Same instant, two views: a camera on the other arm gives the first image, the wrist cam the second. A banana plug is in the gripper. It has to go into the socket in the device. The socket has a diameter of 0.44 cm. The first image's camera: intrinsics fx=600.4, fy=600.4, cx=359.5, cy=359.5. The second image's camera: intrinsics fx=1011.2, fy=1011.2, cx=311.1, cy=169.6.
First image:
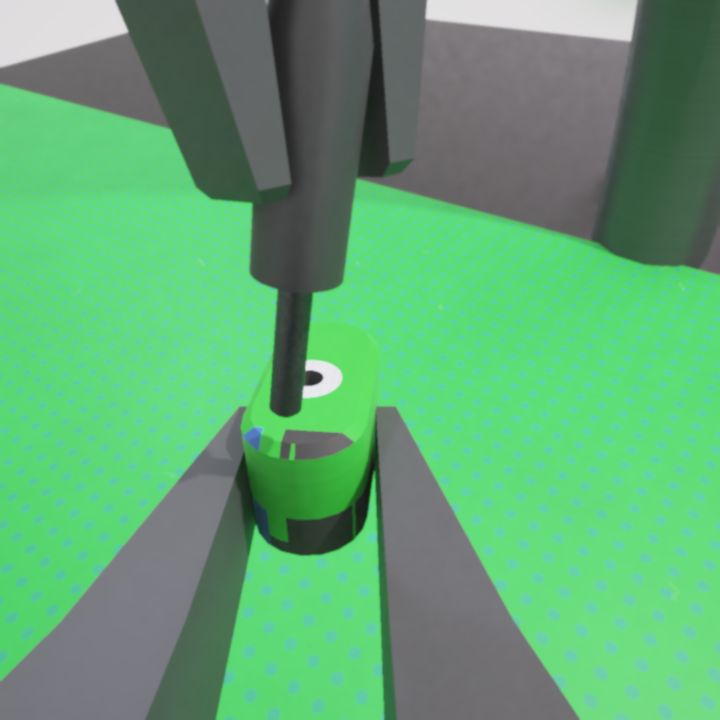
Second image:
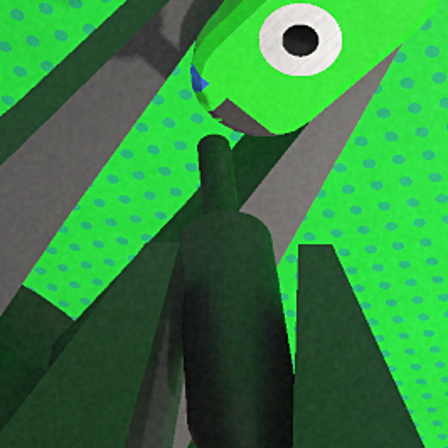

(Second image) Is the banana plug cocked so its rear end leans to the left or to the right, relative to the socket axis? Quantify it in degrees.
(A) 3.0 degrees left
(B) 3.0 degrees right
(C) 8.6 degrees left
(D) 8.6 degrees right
D

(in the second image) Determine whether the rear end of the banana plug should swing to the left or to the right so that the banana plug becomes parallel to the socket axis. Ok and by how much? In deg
8.6 degrees left

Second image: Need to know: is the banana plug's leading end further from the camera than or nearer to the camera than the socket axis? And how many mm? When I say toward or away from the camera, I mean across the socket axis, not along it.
12.3 mm further

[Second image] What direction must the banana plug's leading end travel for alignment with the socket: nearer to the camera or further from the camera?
nearer

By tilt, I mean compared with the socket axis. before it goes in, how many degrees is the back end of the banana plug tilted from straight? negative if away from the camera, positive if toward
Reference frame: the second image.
-1.9°

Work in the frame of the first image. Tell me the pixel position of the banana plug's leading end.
(285, 411)

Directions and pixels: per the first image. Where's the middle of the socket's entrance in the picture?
(308, 378)

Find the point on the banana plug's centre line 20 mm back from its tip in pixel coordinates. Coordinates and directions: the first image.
(298, 256)

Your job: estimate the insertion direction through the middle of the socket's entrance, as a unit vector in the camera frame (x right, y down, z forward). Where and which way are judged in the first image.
[0.01, 0.85, 0.53]

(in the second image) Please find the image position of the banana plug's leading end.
(213, 144)

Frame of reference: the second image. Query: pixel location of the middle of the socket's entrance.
(300, 40)

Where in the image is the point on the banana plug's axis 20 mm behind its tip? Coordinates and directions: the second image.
(226, 259)

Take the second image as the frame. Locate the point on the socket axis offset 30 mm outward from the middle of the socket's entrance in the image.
(297, 197)

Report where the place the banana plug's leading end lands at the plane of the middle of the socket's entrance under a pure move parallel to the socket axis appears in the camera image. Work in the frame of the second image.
(216, 119)

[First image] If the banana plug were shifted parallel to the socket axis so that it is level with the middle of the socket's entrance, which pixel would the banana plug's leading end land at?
(288, 445)

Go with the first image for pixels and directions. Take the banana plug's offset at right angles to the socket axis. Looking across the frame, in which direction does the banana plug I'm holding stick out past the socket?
To the left.
